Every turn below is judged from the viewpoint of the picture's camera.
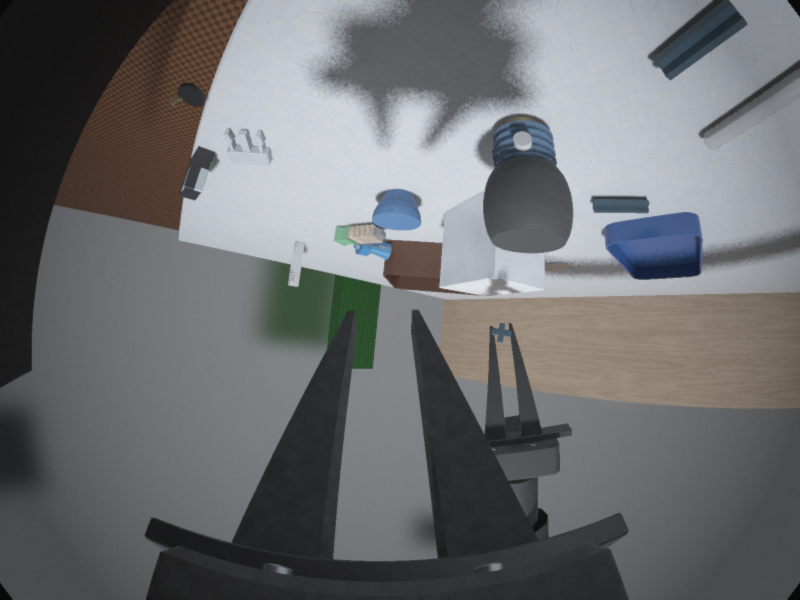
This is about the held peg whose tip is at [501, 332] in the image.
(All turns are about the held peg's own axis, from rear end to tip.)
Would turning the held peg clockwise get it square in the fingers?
no
